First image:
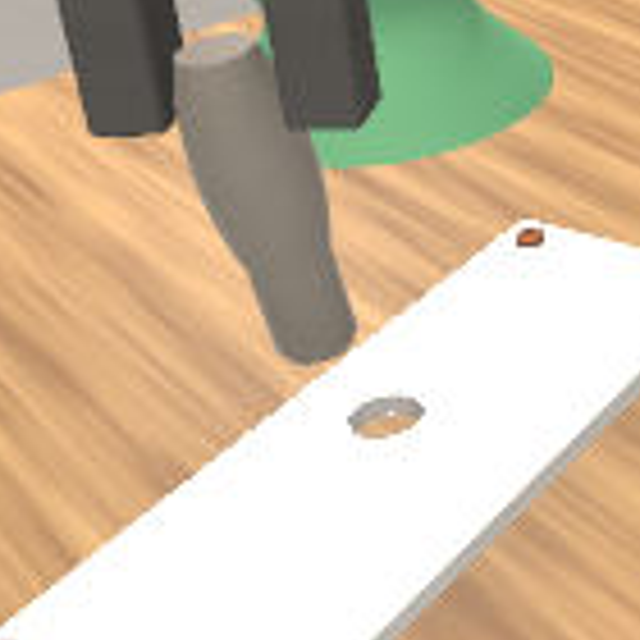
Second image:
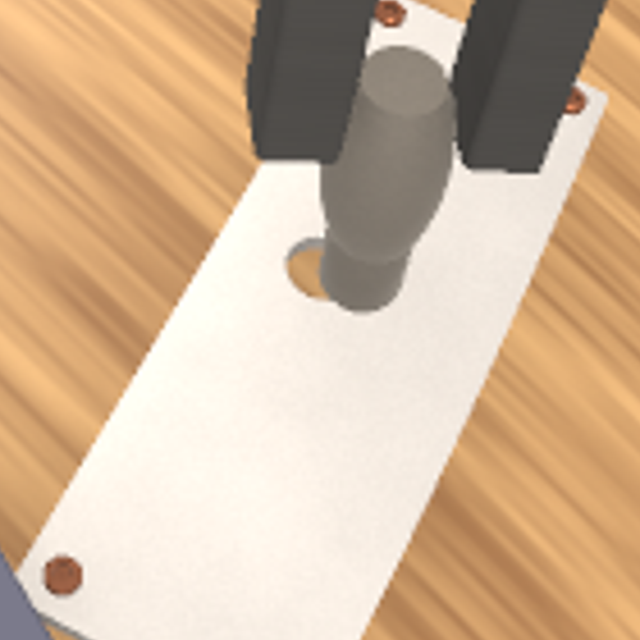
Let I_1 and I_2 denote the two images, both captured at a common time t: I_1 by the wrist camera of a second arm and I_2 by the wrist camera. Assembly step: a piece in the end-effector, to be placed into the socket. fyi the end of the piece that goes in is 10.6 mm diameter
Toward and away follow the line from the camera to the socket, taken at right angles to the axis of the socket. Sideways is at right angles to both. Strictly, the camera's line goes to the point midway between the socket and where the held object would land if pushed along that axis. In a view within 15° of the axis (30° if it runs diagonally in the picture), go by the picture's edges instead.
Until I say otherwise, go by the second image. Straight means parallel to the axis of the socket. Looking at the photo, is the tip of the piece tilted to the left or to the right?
To the right.
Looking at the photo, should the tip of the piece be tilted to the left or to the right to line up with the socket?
To the left.
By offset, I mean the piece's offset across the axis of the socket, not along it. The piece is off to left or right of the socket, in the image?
Right
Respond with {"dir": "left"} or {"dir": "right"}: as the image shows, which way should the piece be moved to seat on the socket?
{"dir": "left"}
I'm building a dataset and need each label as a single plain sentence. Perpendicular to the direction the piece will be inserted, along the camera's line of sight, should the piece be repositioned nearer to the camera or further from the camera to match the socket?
It should be repositioned further from the camera.
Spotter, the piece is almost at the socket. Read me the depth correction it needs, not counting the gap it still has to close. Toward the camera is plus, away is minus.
-15.4 mm
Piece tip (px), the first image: (319, 344)
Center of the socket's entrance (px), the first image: (386, 416)
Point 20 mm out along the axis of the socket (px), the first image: (358, 301)
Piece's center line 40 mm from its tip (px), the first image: (216, 56)
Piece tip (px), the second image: (359, 281)
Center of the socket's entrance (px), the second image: (323, 267)
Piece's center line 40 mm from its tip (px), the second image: (402, 85)
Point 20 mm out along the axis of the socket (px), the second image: (348, 191)
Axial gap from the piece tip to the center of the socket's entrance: 23.9 mm
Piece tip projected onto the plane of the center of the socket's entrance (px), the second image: (326, 367)
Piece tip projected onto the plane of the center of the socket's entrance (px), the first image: (357, 487)
